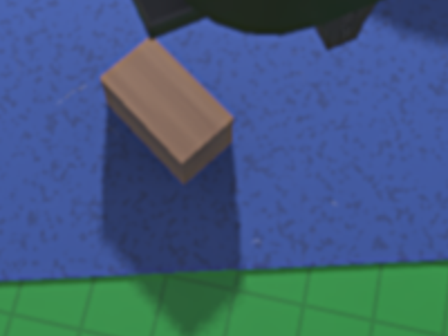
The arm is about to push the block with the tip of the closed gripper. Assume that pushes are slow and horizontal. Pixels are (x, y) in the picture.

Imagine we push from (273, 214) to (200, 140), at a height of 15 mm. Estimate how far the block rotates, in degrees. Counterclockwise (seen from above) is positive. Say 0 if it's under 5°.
0
